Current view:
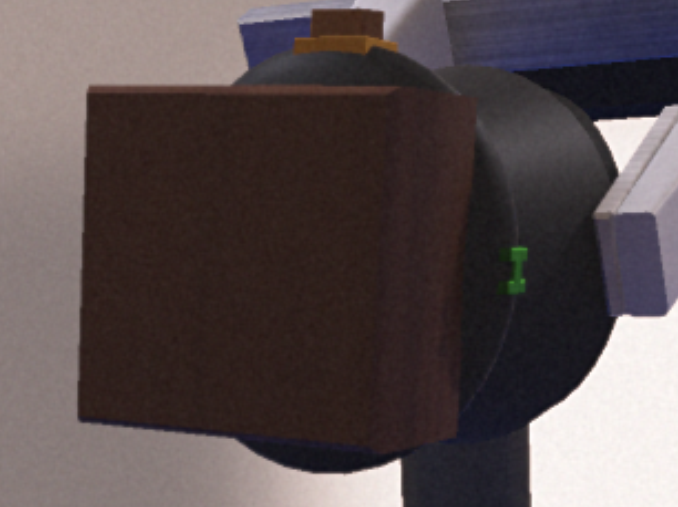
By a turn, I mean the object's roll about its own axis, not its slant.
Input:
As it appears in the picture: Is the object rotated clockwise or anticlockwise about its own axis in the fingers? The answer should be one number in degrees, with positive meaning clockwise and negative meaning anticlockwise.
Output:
5

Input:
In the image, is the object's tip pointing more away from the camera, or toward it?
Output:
Toward
